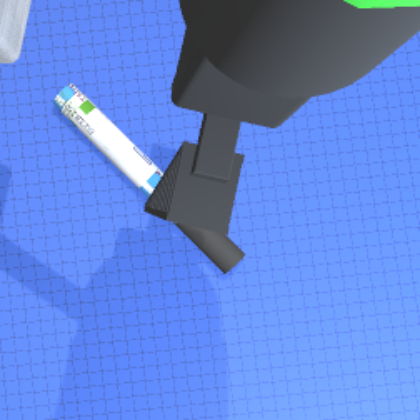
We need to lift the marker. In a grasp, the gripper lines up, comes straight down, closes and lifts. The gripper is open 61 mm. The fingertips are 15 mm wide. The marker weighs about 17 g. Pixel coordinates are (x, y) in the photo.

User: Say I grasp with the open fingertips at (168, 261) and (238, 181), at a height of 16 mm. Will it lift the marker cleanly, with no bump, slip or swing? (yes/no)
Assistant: no
